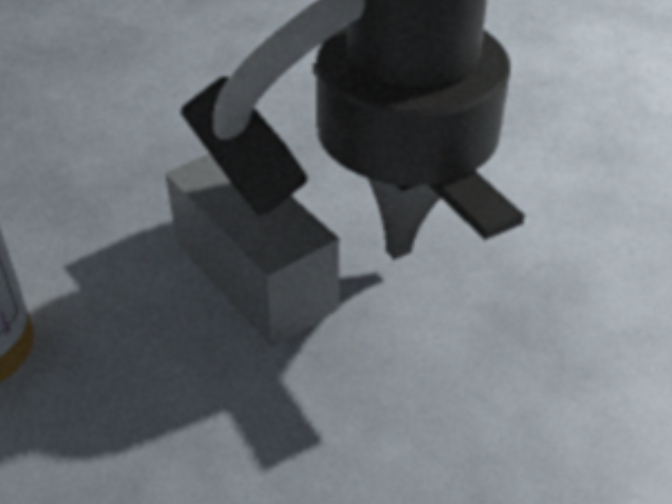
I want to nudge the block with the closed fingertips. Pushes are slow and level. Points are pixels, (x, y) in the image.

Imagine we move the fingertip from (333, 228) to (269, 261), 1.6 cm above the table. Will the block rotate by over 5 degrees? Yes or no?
Yes
